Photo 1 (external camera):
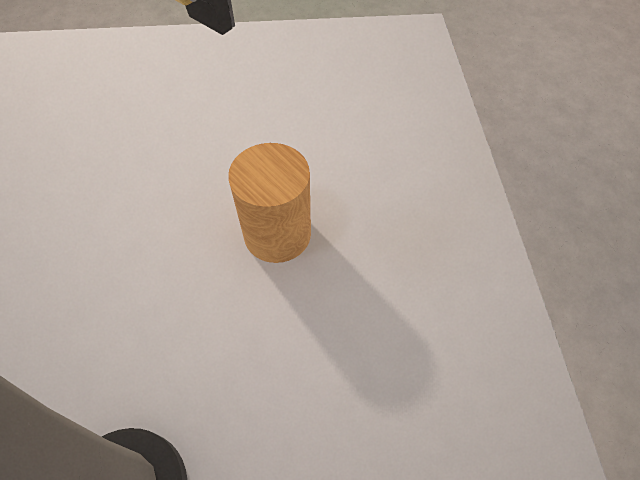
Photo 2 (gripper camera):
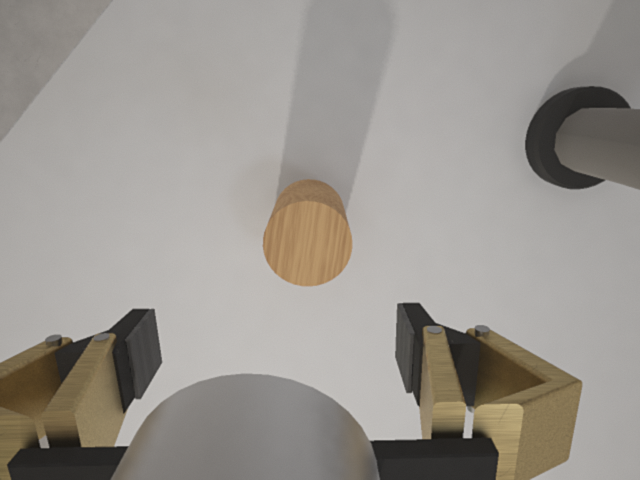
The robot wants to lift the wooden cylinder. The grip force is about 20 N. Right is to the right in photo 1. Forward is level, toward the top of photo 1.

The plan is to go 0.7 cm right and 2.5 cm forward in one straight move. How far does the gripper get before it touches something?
All the way
